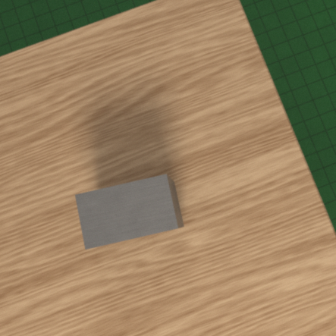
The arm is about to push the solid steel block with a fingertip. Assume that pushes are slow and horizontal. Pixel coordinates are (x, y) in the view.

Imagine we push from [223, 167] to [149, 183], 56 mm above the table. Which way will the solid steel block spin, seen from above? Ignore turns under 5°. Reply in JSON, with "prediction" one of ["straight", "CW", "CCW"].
{"prediction": "CCW"}
